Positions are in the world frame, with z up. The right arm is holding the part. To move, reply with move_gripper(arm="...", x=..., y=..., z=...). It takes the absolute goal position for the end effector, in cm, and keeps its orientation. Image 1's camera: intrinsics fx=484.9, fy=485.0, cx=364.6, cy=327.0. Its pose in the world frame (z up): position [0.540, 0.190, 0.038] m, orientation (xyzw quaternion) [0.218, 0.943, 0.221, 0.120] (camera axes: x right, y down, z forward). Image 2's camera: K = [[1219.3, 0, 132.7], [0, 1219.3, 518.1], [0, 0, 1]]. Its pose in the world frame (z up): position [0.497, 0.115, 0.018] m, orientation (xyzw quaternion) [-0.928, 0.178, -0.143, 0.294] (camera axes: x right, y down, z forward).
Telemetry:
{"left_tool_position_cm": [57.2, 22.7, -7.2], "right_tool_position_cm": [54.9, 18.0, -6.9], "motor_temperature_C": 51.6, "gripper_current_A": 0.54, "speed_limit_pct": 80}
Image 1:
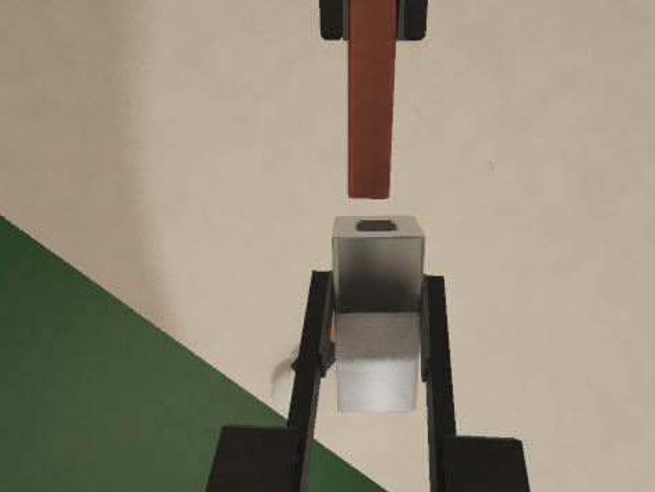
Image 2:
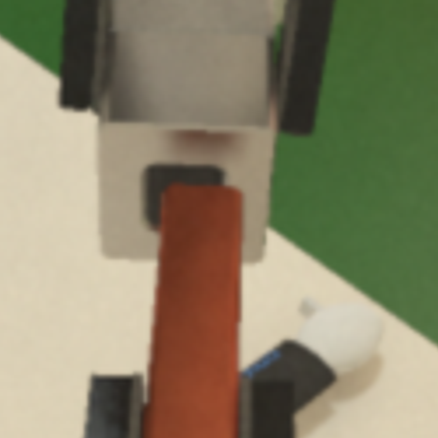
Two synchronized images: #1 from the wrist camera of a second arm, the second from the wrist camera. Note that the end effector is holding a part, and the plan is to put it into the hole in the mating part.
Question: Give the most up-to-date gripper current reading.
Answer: 0.54 A
